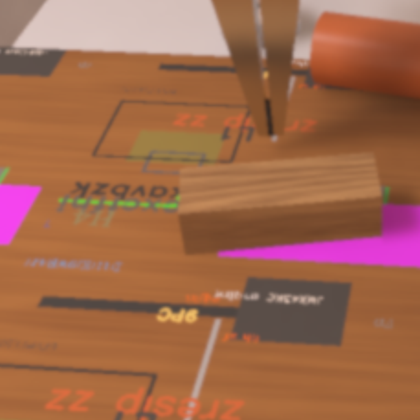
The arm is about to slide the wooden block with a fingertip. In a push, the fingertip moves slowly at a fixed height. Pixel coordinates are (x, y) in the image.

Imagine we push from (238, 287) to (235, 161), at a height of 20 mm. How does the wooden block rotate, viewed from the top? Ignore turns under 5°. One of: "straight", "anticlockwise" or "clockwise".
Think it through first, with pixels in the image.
In the image, it goes mostly up.
The center of mass is at (281, 202). Projected to the push's height, it's at (280, 191).
The push's line passes left of the center of mass.
Pushing up, left of the center of mass, turns it clockwise.
Answer: clockwise
